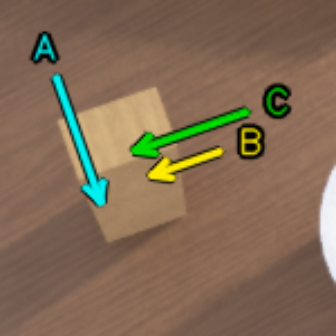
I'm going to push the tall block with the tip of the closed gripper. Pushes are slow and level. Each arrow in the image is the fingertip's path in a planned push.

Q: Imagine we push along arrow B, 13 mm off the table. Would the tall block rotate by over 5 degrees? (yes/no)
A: yes
